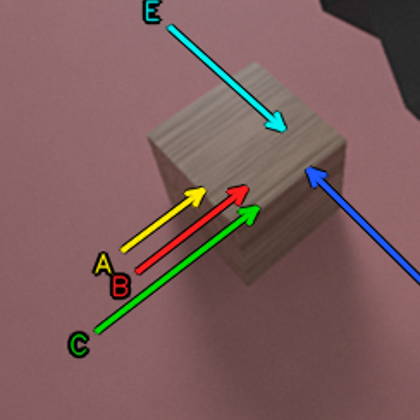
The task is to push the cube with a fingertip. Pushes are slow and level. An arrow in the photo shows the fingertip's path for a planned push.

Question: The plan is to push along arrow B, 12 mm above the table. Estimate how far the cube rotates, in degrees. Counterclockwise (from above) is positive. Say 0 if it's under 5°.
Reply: 0
